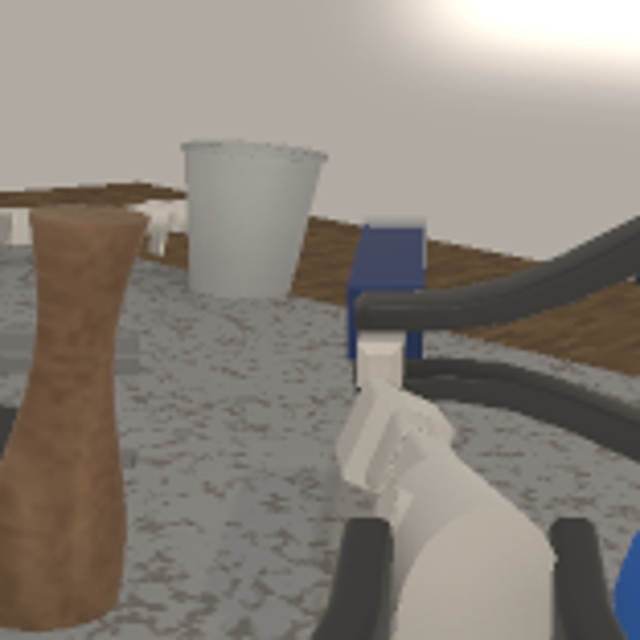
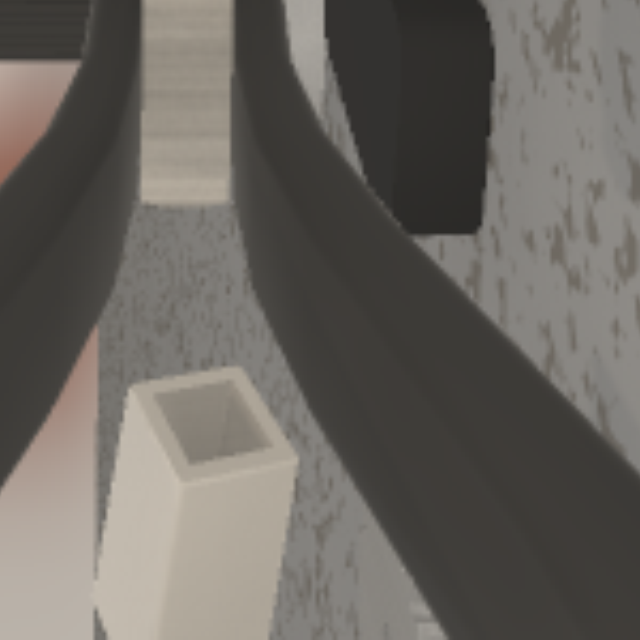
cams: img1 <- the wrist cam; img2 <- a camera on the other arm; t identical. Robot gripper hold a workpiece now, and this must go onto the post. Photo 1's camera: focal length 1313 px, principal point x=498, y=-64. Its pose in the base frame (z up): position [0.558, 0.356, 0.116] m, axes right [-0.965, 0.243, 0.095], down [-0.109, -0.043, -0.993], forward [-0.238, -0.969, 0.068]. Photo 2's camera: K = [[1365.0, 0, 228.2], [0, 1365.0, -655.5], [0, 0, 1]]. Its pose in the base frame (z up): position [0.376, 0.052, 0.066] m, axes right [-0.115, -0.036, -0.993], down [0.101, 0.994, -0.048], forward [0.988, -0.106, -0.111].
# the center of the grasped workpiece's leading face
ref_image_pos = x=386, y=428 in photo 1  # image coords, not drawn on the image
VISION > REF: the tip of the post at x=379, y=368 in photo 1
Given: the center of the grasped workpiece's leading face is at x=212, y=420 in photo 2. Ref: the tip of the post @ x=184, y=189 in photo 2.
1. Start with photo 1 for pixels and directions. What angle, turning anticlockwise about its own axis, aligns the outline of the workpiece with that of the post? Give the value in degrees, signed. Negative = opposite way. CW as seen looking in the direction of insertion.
+25
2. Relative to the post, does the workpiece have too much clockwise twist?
Yes.
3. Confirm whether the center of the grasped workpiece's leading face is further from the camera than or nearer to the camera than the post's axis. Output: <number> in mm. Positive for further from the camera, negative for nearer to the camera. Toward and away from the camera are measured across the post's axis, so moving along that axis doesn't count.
+2.8
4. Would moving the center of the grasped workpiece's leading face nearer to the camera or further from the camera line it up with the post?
nearer
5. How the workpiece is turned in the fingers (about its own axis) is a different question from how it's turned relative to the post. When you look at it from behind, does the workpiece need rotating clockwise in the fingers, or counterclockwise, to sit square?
counterclockwise
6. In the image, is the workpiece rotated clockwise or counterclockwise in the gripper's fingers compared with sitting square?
clockwise
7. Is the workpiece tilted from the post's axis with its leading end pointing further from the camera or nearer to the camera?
further
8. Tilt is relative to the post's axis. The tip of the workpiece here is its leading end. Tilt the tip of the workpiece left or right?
Right
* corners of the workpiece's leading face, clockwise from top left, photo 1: x=367, y=374, x=438, y=405, x=405, y=482, x=332, y=450
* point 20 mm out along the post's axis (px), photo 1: x=374, y=405
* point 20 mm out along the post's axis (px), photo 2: x=181, y=382
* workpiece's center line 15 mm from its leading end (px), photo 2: x=185, y=579
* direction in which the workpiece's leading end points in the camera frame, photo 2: [0.17, -0.98, 0.04]
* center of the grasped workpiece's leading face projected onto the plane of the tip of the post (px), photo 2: x=216, y=204
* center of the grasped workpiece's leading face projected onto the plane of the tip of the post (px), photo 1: x=390, y=385
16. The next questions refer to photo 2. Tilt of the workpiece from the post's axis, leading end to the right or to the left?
right
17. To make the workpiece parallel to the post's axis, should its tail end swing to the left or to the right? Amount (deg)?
right, 9°
